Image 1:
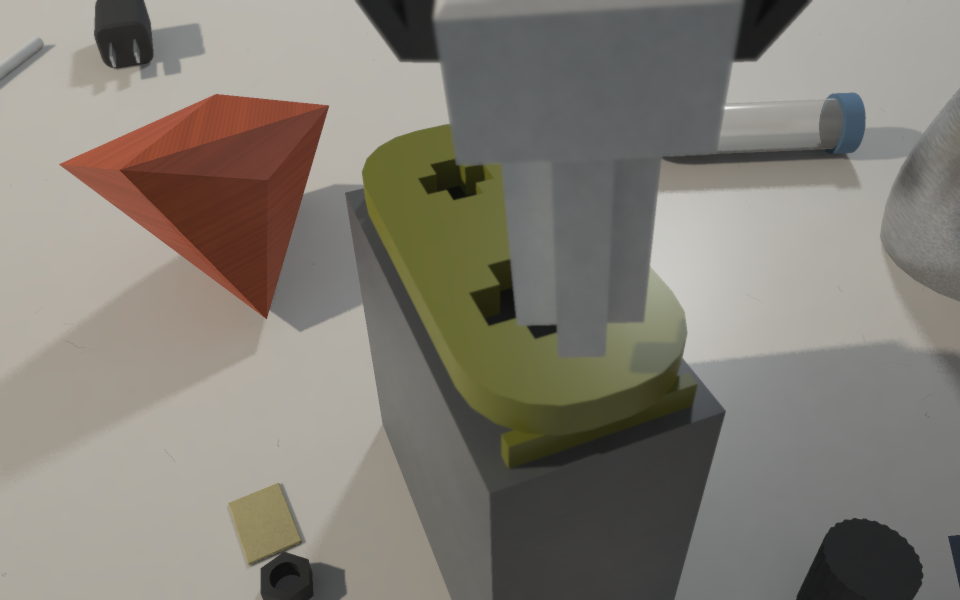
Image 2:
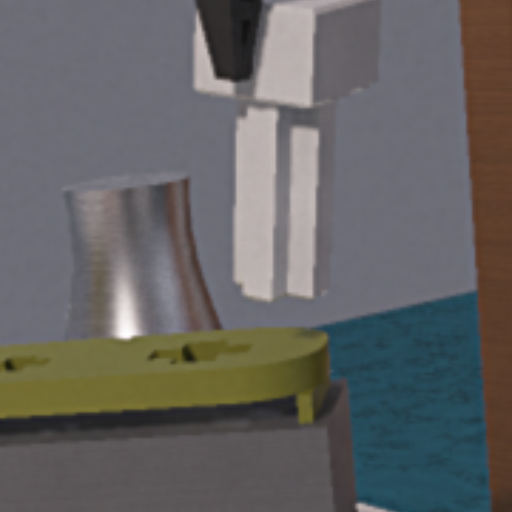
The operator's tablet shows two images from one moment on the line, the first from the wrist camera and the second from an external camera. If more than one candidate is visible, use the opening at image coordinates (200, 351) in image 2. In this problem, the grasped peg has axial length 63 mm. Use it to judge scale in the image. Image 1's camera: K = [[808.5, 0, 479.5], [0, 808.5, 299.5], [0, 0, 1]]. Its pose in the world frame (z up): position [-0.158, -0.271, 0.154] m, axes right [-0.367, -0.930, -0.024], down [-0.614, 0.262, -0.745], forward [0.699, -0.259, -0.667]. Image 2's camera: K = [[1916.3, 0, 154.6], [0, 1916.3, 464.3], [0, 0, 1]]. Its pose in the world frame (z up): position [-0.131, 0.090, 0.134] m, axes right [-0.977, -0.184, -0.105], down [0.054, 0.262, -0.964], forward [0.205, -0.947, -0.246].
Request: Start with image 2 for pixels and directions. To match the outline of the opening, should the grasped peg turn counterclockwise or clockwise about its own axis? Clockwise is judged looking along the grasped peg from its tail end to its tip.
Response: Counterclockwise
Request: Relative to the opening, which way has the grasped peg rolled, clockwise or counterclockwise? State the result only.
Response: Clockwise
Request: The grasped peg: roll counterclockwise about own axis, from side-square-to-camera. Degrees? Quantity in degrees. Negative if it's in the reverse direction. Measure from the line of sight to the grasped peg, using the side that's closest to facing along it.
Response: -31
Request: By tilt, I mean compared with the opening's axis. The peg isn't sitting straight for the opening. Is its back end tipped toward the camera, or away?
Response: Toward
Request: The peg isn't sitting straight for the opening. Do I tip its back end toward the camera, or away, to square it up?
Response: Away
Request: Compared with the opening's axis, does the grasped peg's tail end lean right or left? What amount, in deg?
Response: Right, 6°
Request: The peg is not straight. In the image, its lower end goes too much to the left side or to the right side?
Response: left
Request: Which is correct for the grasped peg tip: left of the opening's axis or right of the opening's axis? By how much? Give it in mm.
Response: Right, 18.9 mm
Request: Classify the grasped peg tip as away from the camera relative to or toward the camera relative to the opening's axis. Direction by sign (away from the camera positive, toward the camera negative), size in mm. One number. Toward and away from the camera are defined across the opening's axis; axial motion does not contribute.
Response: -4.2
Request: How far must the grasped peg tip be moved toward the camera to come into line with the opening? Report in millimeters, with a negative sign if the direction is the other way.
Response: -4.2
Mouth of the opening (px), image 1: (534, 293)
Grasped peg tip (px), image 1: (579, 310)
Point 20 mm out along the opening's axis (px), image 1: (536, 205)
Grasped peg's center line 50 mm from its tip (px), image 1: (579, 39)
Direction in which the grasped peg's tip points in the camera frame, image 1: [0.09, 0.62, 0.78]
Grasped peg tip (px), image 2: (281, 290)
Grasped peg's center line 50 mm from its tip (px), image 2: (287, 59)
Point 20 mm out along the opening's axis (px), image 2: (190, 262)
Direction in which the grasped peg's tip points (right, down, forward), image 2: [0.00, 0.92, 0.39]
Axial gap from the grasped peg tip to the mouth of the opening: 12.5 mm
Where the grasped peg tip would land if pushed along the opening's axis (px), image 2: (286, 346)
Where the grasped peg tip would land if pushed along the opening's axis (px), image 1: (574, 363)
